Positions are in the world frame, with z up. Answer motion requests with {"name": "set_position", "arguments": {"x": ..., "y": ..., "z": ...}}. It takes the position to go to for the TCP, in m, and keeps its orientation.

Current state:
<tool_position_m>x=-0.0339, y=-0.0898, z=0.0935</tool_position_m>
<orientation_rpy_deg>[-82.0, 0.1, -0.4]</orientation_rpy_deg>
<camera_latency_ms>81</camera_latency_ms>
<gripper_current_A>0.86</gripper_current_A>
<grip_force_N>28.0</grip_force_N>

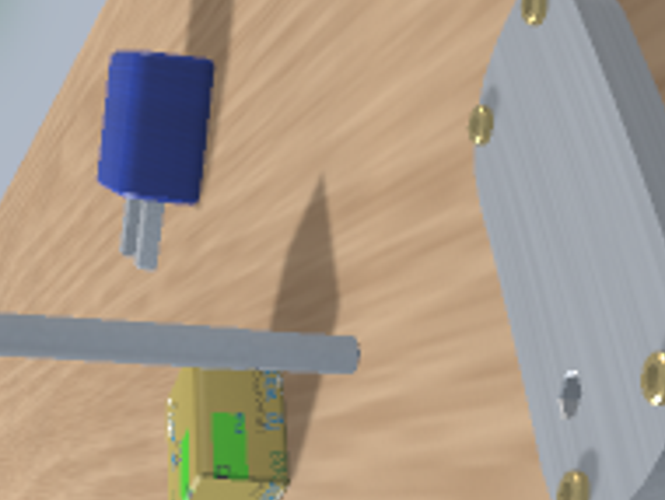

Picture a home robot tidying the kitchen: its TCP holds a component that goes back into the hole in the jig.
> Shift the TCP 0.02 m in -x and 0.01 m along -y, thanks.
{"name": "set_position", "arguments": {"x": -0.0539, "y": -0.0998, "z": 0.0935}}

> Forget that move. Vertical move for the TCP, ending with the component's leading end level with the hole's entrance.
{"name": "set_position", "arguments": {"x": -0.0339, "y": -0.0898, "z": 0.0715}}
